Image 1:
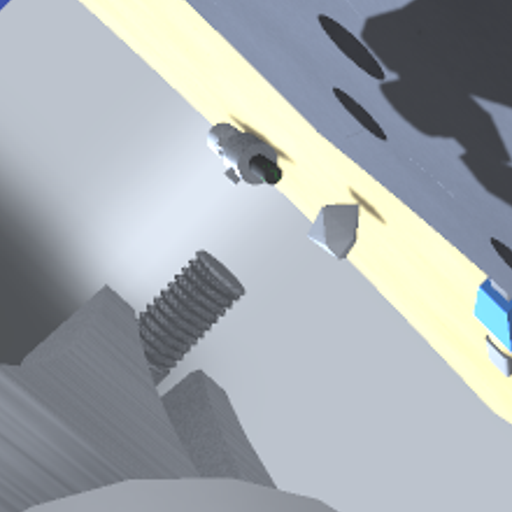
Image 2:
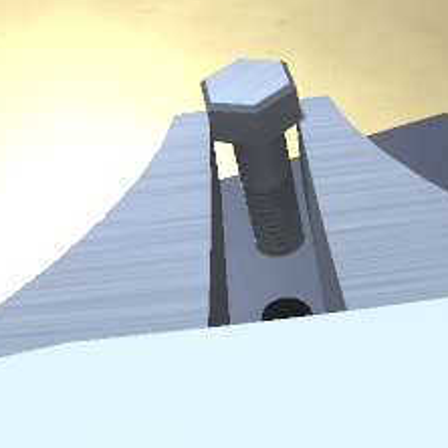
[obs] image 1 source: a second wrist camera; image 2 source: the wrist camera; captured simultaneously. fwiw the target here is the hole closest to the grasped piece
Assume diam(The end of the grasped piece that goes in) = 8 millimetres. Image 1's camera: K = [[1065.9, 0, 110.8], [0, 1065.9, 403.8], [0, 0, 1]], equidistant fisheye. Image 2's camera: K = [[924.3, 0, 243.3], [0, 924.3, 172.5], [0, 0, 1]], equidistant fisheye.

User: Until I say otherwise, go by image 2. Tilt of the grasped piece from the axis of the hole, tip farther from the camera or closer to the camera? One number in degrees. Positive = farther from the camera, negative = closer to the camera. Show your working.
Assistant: If it were straight, the grasped piece would be seen about 41° from end-on
It's seen about 48° from end-on
Its rear end leans 48 - 41 = 7° farther from the camera, so its tip points closer to the camera
Final answer: -7
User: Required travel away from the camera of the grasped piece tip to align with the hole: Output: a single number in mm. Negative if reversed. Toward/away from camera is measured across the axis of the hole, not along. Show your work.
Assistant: Image 2: tip at (280, 241), hole at (286, 317)
Image 1: tip at (223, 270), hole at (359, 114)
Let g be the gap along the axis, d the offset away from image 2's camera, and s the offset to the right in image 2
s ≈ 0.2 mm
In image 2 it looks 12.0 mm out along the axis: 0.59 g + 0.8 d = 12.0
In image 1 it looks 25.0 mm out along the axis: 0.98 g + 0.16 d - 0.07 s = 25.0
Solving: g = 26.2 mm, d = -4.3 mm
Final answer: 4.3
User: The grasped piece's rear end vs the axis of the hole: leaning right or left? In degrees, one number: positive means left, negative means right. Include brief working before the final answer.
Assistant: Tip at (280, 241)
30 mm back along its center line: (246, 81)
If it were straight, that would be at (264, 94)
The difference has a component of 16.5 px left
At about 7.38 px/mm, that's 16.5 / 7.38 = 2.2 mm
Its rear end leans asin(2.2 / 30) = 4° that way, so its tip points right
Final answer: 4
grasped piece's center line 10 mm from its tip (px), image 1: (167, 329)
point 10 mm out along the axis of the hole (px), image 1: (304, 169)
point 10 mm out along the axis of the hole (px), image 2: (283, 283)
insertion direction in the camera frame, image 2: [0.10, 0.71, 0.70]
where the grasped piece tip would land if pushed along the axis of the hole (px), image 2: (290, 336)
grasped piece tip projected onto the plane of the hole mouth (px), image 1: (373, 119)
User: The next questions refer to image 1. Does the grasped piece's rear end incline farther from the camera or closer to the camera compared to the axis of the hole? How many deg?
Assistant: 8° farther
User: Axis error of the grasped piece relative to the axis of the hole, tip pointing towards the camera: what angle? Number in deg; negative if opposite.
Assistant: 8
